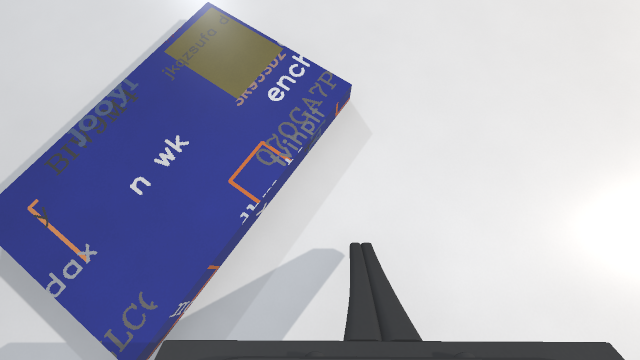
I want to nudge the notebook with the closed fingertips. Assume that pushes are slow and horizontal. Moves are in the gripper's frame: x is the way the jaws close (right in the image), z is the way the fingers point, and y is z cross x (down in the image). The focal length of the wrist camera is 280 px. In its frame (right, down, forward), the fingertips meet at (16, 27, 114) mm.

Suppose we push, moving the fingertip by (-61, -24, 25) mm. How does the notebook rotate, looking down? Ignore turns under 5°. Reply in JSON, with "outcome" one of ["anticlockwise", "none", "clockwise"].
{"outcome": "none"}
